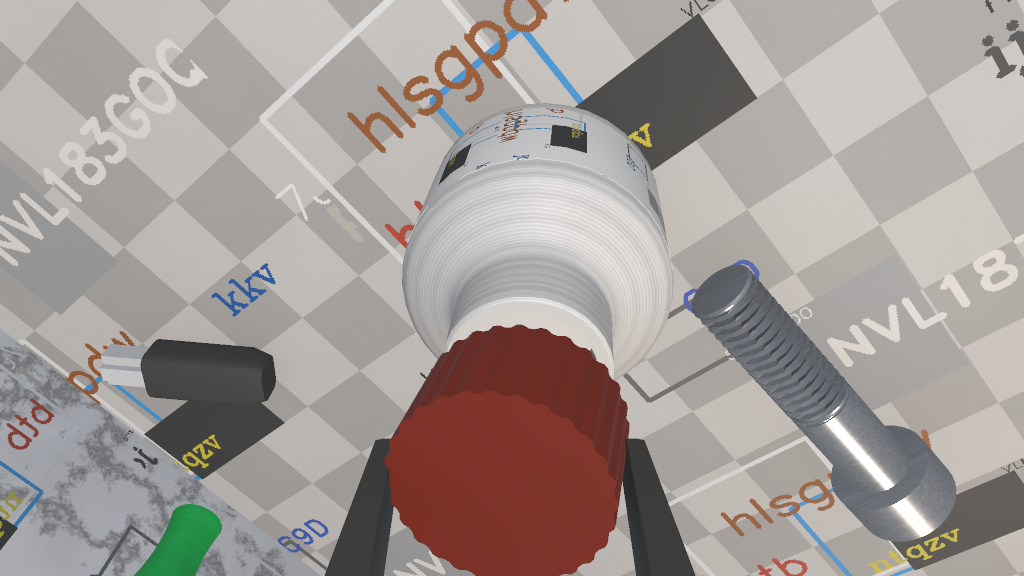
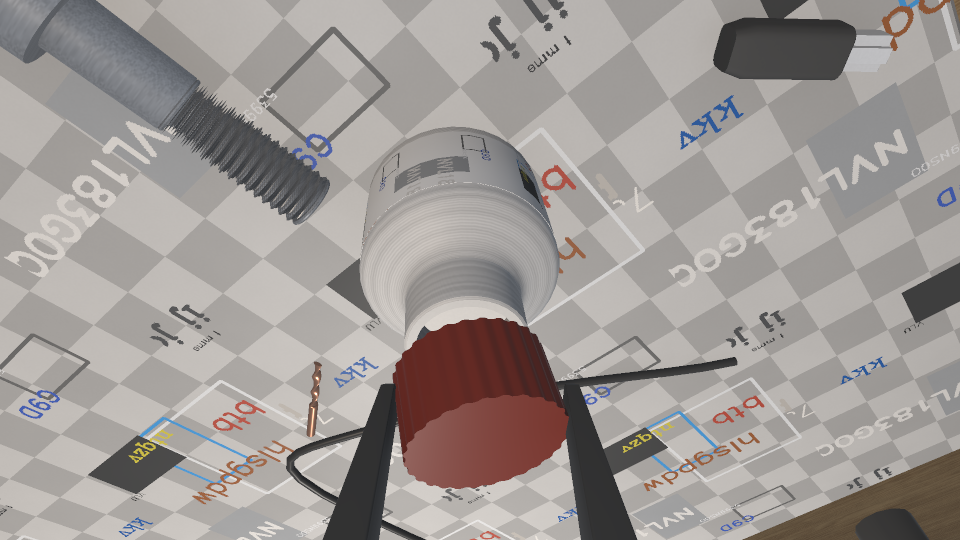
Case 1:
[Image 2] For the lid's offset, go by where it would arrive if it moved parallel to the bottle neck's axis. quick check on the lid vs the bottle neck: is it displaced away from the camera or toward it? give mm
toward the camera, 2.4 mm
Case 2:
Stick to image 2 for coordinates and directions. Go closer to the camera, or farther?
Farther.
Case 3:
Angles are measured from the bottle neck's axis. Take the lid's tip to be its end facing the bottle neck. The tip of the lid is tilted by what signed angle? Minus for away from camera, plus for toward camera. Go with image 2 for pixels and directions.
+6°
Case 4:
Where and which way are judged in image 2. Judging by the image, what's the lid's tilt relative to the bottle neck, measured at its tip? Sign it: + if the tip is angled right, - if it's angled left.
-7°
